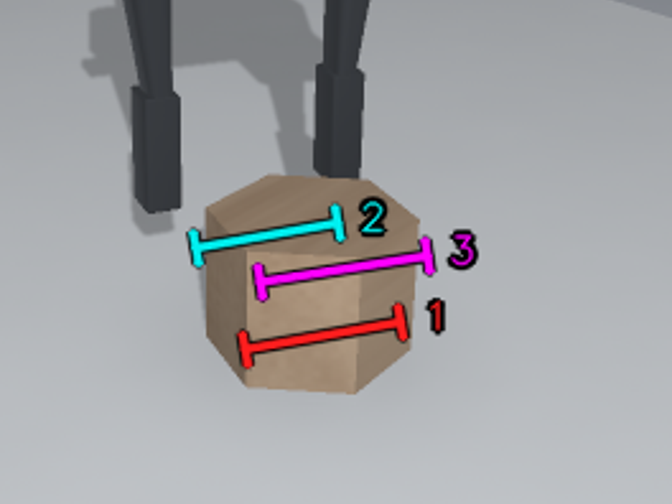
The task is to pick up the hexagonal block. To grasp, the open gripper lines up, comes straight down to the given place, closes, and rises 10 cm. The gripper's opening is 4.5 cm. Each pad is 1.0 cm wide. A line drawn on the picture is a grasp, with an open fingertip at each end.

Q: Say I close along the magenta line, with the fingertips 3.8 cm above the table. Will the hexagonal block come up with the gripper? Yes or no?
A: No
